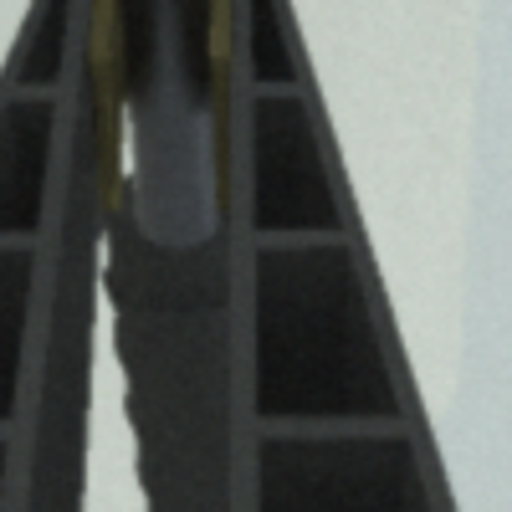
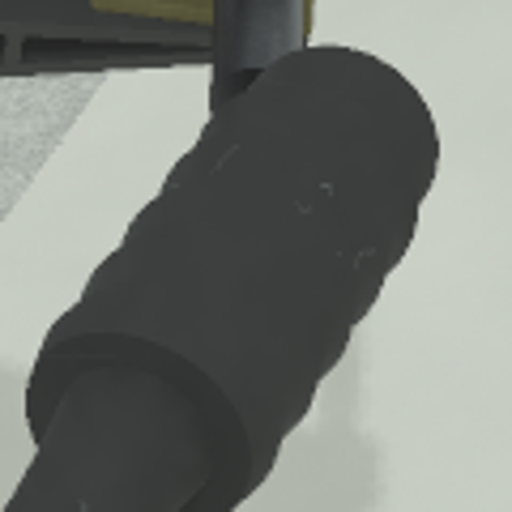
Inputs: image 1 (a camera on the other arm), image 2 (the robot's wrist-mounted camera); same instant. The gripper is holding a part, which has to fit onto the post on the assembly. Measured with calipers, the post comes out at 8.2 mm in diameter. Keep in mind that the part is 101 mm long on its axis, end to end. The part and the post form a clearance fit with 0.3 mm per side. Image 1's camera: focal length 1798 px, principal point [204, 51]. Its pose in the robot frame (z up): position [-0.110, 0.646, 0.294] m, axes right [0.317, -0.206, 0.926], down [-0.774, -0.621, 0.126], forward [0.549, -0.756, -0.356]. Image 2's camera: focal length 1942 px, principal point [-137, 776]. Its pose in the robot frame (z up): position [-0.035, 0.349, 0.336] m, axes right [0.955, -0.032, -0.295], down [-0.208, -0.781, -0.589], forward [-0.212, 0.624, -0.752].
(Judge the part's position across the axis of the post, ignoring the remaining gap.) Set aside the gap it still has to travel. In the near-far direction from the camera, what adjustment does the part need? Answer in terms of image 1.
Move it nearer the camera.
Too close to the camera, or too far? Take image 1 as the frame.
Too far.
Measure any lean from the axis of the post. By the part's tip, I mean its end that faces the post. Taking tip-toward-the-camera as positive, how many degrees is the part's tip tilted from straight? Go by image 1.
-24 degrees
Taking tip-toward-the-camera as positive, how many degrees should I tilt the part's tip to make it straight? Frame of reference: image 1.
24 degrees
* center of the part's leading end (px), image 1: [186, 190]
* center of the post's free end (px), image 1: [178, 215]
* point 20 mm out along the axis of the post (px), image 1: [185, 343]
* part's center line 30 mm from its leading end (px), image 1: [225, 442]
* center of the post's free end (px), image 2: [255, 104]
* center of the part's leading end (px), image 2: [338, 141]
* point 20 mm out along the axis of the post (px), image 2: [251, 272]
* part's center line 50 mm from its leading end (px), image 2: [95, 494]
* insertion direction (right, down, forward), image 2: [0.11, -0.87, 0.47]
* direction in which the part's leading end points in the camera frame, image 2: [0.49, -0.70, 0.53]
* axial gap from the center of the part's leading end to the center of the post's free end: 4 mm
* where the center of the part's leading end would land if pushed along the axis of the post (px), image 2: [337, 107]
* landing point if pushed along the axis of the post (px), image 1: [184, 162]
